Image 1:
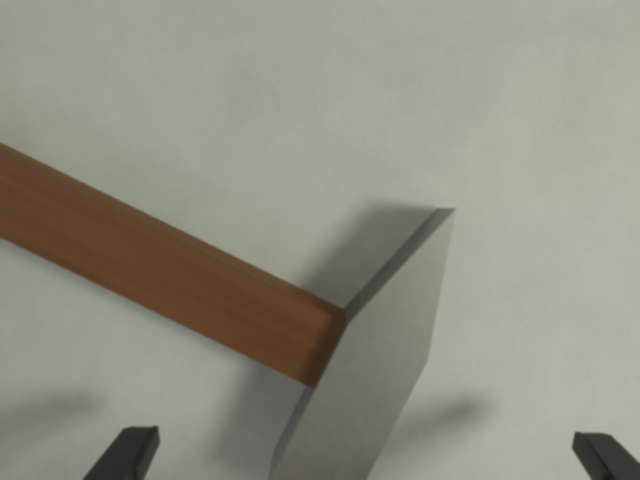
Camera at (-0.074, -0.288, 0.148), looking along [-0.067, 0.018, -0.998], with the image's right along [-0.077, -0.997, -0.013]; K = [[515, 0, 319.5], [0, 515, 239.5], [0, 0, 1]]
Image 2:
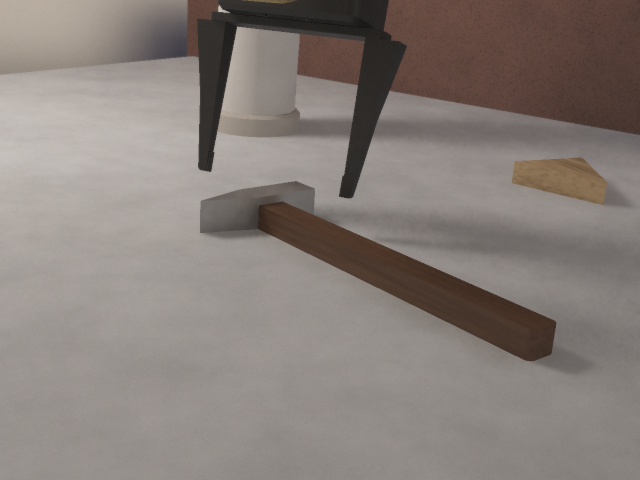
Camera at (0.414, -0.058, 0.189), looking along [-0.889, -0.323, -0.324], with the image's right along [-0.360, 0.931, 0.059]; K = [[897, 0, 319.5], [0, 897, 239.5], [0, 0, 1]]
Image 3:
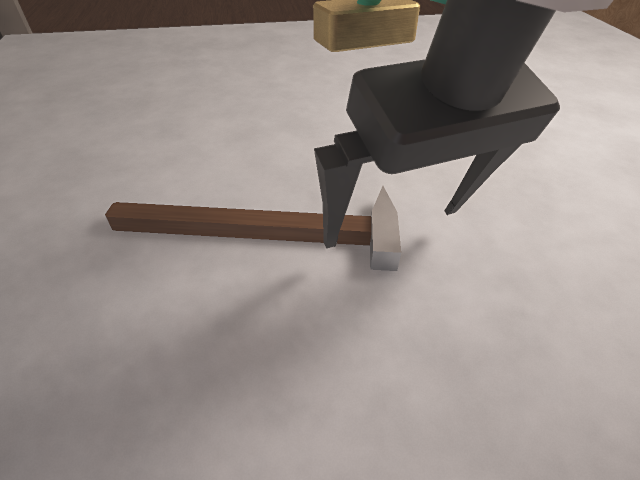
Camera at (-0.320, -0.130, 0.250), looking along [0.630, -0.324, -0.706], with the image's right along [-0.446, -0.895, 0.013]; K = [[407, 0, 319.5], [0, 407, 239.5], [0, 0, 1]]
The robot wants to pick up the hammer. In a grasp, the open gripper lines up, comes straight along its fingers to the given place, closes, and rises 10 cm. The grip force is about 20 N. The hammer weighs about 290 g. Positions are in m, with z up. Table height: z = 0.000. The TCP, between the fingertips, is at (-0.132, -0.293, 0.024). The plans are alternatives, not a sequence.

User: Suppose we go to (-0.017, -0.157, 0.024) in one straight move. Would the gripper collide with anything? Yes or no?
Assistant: No

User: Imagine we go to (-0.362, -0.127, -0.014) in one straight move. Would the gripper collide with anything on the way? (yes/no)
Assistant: yes

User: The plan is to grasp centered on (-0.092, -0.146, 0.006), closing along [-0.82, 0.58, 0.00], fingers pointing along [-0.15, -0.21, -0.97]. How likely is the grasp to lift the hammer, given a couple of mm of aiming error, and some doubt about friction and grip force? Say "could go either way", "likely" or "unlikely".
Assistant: unlikely
